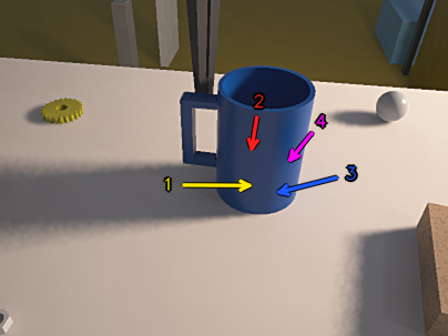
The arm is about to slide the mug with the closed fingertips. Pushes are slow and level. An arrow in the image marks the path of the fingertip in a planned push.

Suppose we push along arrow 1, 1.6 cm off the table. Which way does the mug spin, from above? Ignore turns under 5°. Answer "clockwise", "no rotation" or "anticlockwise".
anticlockwise

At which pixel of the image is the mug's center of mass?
(251, 145)

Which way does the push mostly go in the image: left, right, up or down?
right

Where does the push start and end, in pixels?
From (183, 185) to (249, 185)
